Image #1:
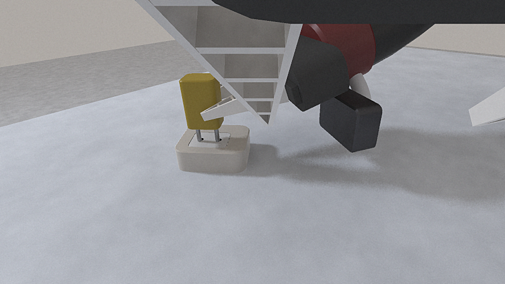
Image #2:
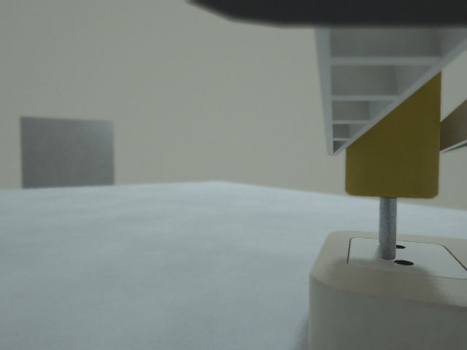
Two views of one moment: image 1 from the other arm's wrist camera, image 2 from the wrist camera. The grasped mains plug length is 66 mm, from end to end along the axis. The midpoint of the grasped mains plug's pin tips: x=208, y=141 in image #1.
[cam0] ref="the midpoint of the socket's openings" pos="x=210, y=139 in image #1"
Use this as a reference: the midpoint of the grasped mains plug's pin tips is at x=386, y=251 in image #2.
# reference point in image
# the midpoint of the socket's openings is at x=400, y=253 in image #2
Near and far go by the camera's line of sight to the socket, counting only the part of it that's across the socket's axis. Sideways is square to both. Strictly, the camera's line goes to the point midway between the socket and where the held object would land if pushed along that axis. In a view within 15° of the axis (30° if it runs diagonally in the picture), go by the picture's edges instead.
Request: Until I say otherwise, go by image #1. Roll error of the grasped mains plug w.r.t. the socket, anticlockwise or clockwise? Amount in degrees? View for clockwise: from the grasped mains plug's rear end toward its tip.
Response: 1.9° clockwise

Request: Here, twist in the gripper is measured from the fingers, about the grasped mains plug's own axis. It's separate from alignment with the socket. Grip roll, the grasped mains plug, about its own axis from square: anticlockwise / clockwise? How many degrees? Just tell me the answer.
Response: 23.0° clockwise

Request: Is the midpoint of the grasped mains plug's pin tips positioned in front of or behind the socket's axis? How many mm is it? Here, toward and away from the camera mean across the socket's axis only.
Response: 3.7 mm in front

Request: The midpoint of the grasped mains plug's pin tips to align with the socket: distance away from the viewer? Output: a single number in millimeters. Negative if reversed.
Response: 3.7

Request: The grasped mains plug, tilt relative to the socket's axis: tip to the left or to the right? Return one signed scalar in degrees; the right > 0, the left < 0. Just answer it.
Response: 1.3

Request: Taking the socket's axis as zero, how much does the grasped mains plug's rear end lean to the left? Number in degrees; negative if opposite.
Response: 1.3

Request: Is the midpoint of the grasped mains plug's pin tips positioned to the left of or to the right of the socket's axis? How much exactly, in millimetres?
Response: 1.6 mm left

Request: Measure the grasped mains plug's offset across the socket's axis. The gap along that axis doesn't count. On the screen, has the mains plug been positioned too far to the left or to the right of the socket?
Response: It has been positioned too far to the left.
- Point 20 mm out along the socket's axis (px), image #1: x=208, y=121
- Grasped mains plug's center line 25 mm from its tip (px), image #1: x=205, y=118
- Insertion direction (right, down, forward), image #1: [0.02, 0.87, 0.50]
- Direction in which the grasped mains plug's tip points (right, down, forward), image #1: [0.05, 0.87, 0.50]
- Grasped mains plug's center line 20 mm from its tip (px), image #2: x=387, y=190
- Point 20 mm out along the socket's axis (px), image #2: x=401, y=192
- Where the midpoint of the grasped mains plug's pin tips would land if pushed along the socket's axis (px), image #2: x=386, y=252
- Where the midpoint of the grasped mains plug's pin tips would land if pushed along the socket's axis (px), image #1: x=208, y=141

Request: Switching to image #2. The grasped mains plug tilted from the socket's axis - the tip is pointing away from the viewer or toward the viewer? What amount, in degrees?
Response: 1.4° toward
